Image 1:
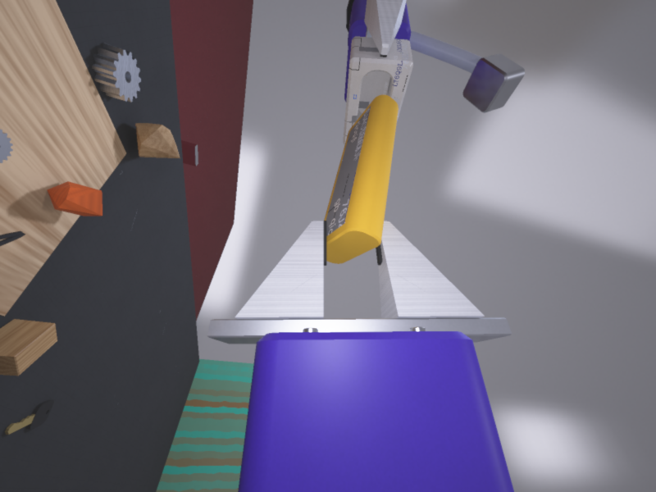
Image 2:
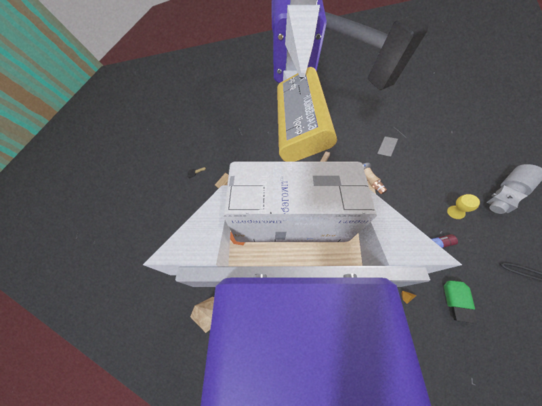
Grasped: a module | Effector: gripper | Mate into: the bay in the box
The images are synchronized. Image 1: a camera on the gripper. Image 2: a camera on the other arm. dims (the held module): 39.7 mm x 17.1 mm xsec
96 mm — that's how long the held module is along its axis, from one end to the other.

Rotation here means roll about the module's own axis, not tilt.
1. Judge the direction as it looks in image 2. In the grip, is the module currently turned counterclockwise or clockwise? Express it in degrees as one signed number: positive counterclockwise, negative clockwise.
28.5
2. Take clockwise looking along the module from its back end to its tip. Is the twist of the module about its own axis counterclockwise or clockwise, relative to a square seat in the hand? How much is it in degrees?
clockwise, 28.5 deg
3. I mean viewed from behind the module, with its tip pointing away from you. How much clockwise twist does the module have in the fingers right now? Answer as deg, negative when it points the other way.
28.5
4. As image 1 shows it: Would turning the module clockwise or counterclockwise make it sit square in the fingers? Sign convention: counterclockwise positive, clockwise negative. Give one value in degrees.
28.5
